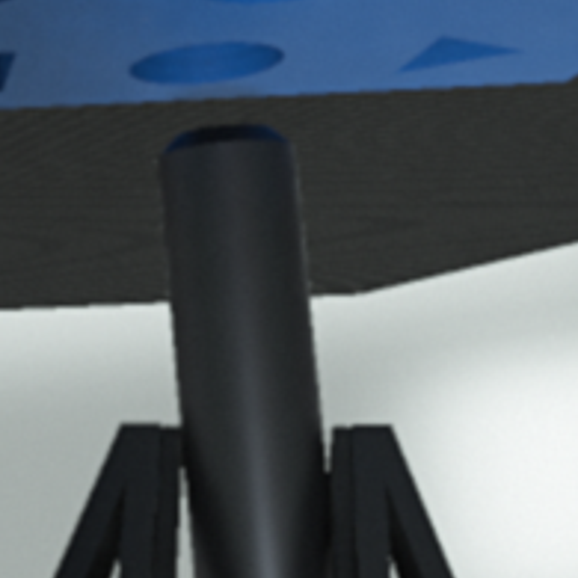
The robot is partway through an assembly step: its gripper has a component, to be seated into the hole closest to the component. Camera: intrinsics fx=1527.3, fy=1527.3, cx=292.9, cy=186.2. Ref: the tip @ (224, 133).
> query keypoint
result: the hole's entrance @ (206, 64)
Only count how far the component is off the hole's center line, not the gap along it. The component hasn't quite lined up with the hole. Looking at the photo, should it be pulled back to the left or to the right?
It should be pulled back to the left.

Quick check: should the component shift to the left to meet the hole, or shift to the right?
It should shift to the left.

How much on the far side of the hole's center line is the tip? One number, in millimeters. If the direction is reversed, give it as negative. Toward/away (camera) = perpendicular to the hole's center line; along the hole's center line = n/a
0.7

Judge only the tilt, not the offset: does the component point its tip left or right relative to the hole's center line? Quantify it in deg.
Right, 1°

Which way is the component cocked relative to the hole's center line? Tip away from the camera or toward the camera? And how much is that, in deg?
Toward, 2°

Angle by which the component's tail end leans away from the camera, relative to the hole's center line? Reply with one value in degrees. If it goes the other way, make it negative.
2

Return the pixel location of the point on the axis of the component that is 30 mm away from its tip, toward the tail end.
(255, 469)

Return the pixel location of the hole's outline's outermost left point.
(128, 72)

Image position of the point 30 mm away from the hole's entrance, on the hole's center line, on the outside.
(243, 396)

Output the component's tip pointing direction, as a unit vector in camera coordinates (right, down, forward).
[-0.10, -0.98, 0.14]

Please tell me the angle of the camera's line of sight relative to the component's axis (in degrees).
80°

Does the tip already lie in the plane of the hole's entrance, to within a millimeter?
No

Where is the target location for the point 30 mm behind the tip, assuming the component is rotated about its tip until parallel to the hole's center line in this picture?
(261, 469)

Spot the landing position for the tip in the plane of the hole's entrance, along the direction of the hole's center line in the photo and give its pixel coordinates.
(216, 65)
